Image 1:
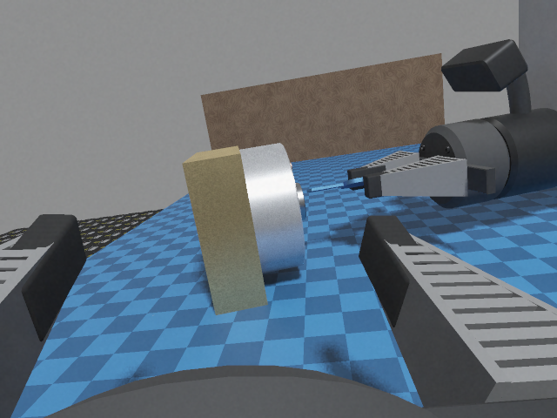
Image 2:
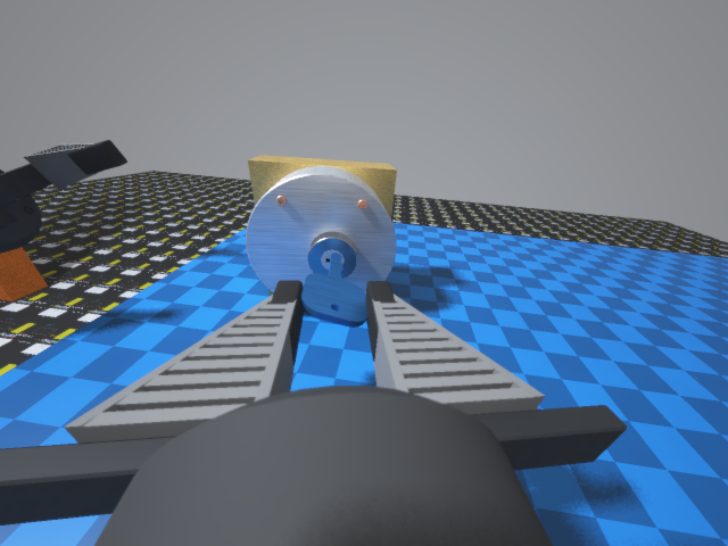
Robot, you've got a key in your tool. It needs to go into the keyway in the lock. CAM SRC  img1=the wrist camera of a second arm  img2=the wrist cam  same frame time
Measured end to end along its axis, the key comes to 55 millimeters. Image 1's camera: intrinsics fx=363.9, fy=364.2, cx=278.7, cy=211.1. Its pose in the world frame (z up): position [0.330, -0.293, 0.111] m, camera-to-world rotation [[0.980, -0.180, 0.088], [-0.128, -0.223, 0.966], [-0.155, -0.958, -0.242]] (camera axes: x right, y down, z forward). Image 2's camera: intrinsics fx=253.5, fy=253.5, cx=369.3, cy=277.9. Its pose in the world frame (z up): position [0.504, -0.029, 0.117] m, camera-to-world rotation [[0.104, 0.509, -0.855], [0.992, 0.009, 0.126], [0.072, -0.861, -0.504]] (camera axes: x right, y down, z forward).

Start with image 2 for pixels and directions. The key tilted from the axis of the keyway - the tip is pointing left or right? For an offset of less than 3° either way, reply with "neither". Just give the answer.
neither
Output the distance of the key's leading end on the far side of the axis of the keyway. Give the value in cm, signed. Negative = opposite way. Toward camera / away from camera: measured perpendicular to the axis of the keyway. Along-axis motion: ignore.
-0.63
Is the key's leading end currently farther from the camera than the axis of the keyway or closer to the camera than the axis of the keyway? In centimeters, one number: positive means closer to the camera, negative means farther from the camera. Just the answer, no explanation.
0.63
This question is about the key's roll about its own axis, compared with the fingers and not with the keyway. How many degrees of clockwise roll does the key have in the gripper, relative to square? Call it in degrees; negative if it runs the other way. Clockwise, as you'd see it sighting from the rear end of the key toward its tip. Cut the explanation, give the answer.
18.7
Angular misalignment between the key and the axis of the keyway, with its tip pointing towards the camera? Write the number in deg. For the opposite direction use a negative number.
0.4
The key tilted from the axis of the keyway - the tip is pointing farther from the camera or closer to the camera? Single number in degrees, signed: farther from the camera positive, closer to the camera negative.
-0.4
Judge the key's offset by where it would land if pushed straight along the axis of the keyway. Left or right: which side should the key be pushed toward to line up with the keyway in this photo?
left
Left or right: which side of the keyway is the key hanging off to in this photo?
right
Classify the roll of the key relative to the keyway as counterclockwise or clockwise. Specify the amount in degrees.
18.7° clockwise
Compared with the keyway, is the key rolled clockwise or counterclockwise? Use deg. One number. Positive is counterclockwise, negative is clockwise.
-18.7
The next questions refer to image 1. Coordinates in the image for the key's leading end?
(306, 191)
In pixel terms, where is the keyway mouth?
(301, 201)
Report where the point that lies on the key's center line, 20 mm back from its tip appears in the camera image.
(332, 186)
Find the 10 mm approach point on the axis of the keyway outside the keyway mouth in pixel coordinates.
(314, 198)
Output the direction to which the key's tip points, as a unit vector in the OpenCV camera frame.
[-0.98, 0.17, -0.07]
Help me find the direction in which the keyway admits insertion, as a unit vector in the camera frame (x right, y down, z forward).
[-0.98, 0.18, -0.09]
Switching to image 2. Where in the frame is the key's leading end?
(337, 254)
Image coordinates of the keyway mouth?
(332, 260)
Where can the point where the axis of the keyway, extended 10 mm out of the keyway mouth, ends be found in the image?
(332, 268)
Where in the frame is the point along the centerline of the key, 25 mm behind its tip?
(336, 278)
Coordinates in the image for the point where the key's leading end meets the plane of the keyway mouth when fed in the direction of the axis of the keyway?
(337, 250)
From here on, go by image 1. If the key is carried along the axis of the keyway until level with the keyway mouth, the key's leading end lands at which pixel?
(299, 192)
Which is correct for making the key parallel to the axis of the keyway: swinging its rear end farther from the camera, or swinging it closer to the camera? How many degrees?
0.8° farther
